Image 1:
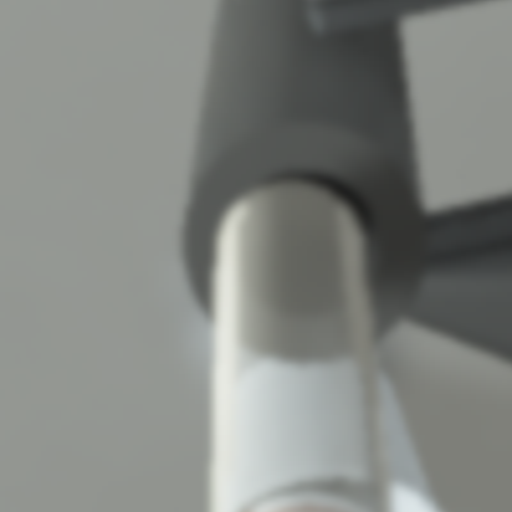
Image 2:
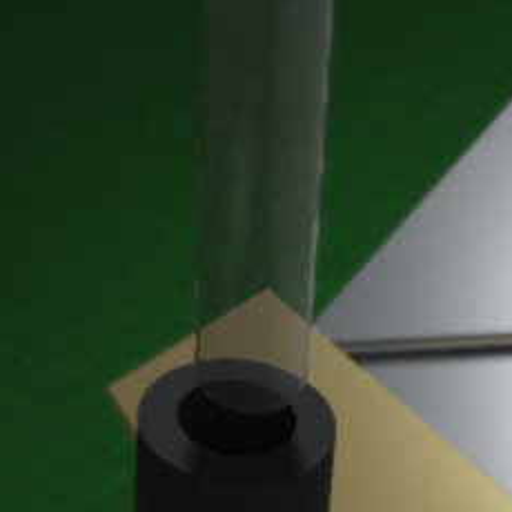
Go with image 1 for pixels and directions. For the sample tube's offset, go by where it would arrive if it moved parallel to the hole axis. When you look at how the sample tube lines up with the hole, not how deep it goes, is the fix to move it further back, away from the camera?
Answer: Yes
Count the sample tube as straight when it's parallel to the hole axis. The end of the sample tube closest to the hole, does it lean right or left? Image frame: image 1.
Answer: It leans left.
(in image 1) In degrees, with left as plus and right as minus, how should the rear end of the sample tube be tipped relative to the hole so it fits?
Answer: +2°
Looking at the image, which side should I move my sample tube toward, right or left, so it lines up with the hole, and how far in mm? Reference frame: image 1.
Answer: Right, 1.0 mm
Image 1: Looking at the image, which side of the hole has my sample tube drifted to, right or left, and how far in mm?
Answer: Left, 1.0 mm
